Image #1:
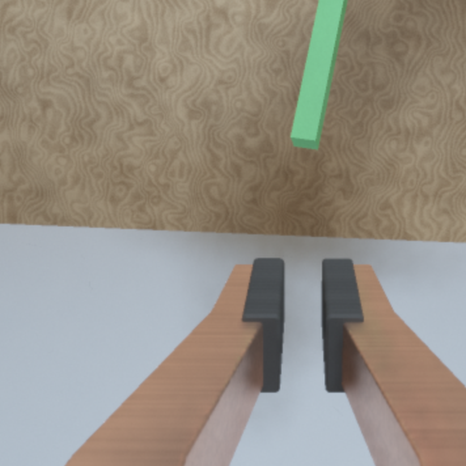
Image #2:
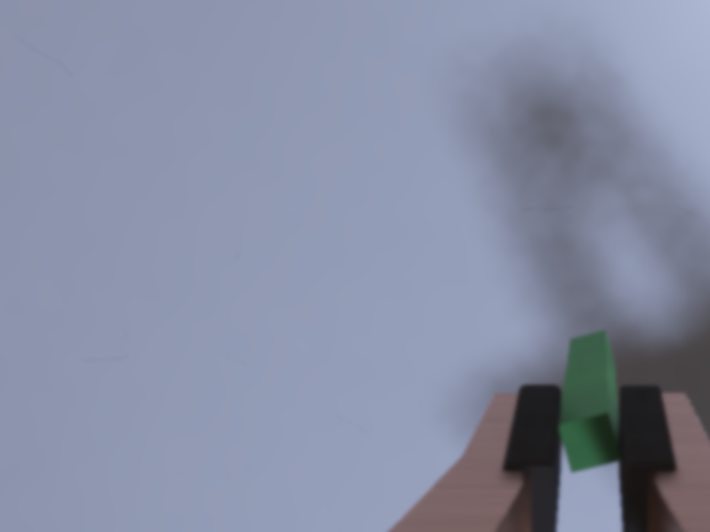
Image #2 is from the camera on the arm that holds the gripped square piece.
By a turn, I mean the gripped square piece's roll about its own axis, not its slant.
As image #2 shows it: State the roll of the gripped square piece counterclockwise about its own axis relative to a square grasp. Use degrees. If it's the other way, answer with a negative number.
15

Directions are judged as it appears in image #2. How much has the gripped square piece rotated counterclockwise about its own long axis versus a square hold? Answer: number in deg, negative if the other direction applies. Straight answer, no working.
15
